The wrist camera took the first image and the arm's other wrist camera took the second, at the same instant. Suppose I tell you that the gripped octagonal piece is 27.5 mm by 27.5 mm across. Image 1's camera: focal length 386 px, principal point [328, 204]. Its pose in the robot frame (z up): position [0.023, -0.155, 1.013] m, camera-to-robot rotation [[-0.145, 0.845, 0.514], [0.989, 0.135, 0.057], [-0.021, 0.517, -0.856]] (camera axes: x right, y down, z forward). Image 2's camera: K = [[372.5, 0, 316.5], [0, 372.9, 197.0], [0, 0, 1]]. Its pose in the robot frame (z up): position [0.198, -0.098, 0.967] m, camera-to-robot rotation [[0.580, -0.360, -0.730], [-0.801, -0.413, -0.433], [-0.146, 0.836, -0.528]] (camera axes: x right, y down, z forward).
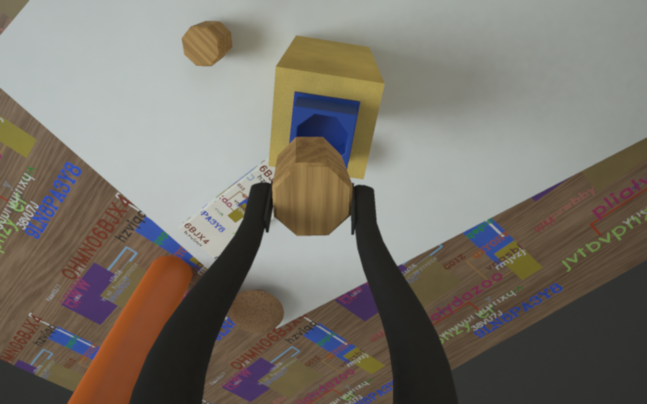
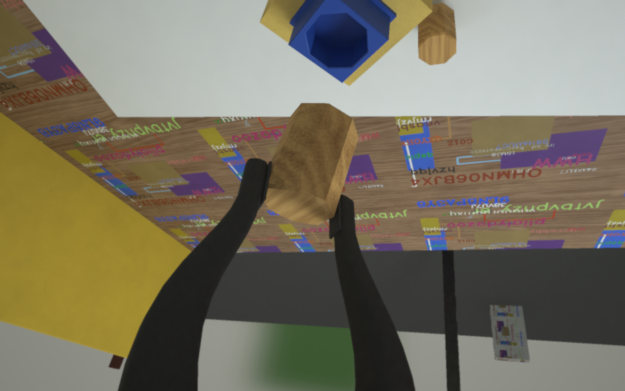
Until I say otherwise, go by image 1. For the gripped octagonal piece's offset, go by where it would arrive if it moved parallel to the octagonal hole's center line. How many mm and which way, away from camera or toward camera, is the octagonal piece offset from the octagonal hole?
5.1 mm toward the camera.
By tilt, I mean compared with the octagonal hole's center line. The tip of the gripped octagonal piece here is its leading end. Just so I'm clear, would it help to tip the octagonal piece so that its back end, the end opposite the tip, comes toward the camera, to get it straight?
No
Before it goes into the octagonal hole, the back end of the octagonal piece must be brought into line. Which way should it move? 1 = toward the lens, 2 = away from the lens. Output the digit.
2
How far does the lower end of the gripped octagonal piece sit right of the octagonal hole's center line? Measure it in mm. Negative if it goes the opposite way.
-4.4
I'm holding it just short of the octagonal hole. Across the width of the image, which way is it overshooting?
To the left.
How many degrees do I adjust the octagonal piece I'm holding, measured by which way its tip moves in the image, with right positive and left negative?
4°
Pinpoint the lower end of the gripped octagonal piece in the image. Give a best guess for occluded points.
[309, 167]
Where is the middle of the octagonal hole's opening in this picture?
[321, 140]
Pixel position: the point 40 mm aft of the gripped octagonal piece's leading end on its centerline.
[312, 201]
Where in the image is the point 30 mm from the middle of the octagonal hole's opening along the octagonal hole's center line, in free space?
[319, 163]
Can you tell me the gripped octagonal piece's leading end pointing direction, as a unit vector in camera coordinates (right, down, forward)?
[-0.07, -0.39, 0.92]
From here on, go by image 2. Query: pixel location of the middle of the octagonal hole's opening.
[336, 42]
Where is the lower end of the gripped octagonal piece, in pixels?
[324, 124]
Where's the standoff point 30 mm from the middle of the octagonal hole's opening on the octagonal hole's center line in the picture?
[328, 86]
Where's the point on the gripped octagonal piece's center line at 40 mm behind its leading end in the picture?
[294, 207]
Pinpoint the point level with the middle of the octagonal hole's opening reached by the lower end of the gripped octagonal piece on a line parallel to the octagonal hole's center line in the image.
[337, 55]
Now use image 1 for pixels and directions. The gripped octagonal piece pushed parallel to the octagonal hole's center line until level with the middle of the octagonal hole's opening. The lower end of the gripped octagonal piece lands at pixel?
[314, 130]
